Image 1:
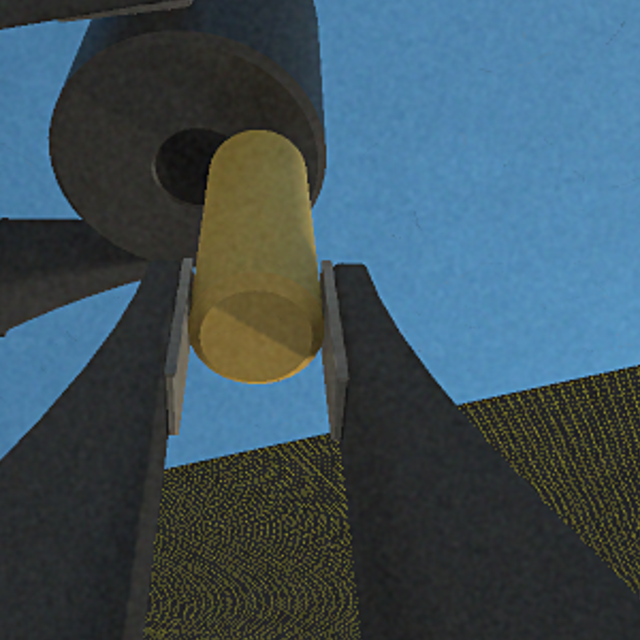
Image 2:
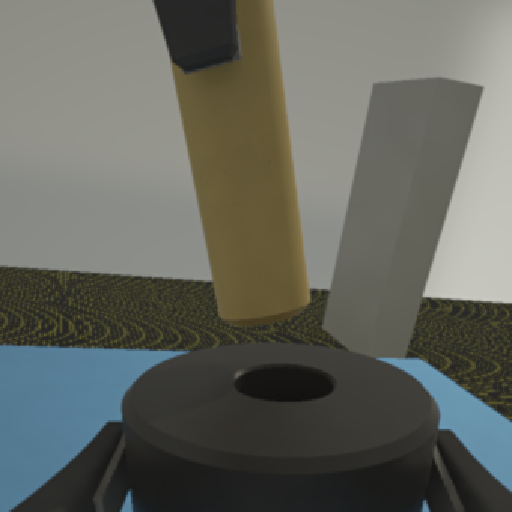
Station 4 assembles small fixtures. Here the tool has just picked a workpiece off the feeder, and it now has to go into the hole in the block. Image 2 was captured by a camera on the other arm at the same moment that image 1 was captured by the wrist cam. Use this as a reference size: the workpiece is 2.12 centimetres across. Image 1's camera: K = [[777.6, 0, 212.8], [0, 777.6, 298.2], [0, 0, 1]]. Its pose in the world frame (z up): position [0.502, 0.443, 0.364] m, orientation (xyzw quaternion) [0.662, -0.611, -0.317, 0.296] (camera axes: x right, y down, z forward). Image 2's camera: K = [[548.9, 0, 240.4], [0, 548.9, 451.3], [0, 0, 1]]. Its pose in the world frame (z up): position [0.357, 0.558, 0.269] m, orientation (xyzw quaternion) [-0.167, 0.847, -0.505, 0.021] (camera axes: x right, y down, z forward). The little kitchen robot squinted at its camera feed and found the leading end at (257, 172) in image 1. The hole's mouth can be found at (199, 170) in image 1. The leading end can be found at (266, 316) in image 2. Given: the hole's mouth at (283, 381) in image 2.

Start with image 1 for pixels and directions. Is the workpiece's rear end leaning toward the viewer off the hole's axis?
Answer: Yes
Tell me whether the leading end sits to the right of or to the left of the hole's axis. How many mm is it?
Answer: 13 mm right
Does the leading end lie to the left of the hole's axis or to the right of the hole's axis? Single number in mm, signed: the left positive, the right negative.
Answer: -13
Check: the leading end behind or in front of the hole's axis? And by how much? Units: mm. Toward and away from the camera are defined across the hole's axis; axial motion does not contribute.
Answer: 8 mm in front
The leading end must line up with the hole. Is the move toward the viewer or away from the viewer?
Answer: Away
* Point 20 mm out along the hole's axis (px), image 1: (192, 222)
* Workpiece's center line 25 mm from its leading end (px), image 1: (256, 225)
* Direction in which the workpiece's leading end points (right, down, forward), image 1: [0.05, -0.54, 0.84]
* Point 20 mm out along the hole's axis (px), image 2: (288, 287)
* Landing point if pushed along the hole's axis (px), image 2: (264, 358)
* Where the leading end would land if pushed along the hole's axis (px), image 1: (258, 146)
